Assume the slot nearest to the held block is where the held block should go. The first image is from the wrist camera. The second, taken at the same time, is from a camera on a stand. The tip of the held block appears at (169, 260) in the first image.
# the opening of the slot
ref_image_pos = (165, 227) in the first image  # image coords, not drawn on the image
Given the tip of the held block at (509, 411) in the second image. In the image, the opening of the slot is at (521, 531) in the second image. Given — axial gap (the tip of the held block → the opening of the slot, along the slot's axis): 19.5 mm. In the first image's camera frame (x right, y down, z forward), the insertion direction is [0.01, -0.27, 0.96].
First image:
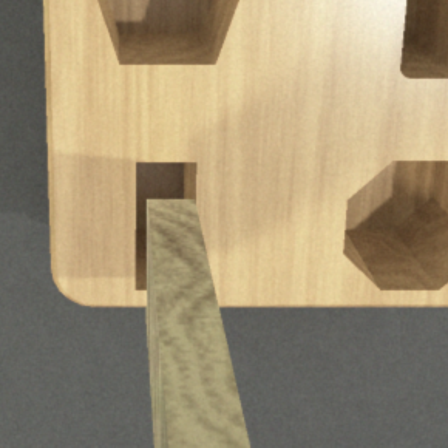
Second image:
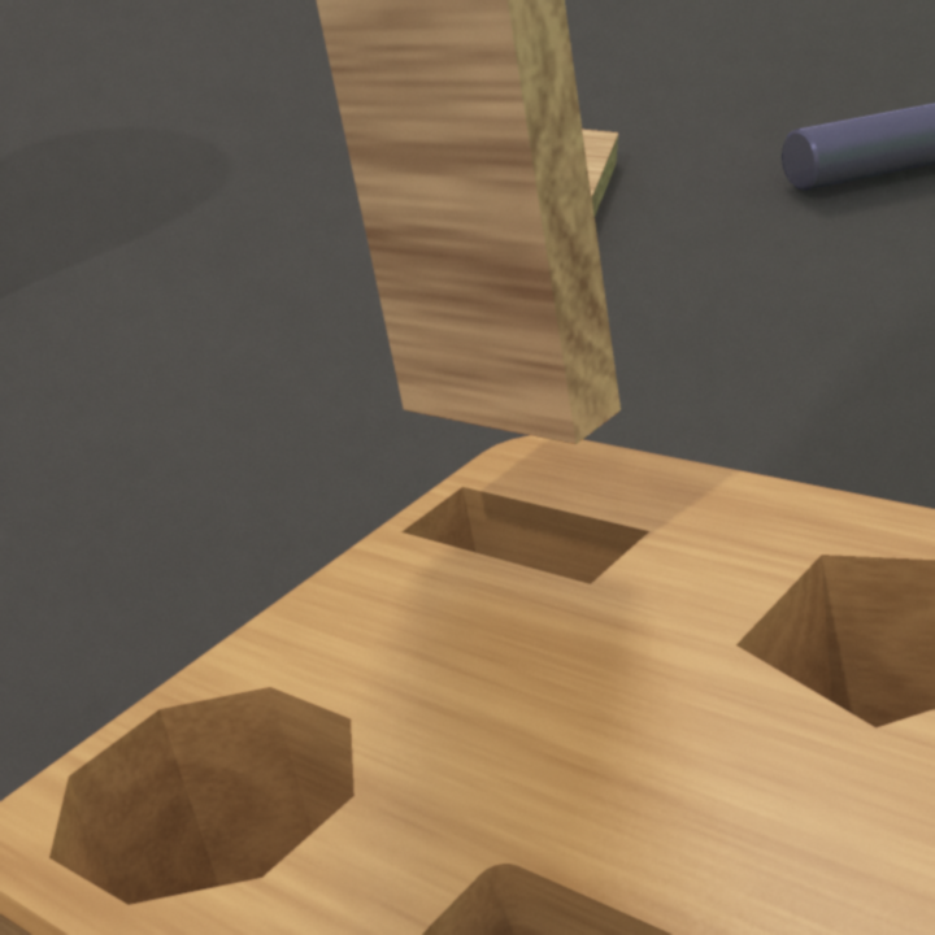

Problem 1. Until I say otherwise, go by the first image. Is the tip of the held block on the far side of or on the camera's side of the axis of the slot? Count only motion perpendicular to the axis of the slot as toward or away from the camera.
camera's side
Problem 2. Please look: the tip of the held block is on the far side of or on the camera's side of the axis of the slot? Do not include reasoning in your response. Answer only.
camera's side
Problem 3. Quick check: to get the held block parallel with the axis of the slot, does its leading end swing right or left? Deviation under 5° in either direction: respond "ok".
ok
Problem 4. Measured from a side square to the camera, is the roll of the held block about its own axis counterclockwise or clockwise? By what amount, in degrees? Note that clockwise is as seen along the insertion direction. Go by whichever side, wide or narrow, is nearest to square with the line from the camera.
clockwise, 7°
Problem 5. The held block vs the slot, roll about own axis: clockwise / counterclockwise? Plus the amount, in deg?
0°
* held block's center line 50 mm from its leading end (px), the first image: (189, 411)
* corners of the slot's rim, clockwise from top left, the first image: (135, 162), (196, 162), (193, 290), (135, 290)
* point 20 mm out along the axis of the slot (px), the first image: (170, 268)
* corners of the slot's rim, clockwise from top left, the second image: (400, 532), (462, 486), (650, 531), (590, 584)
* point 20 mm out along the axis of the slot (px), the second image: (499, 407)
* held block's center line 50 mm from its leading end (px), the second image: (443, 42)
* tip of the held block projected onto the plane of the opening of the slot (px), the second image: (530, 533)
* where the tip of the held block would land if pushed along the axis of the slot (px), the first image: (164, 222)
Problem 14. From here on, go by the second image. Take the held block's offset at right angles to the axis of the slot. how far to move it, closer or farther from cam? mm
farther, 0.9 mm
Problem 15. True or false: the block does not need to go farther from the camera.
False
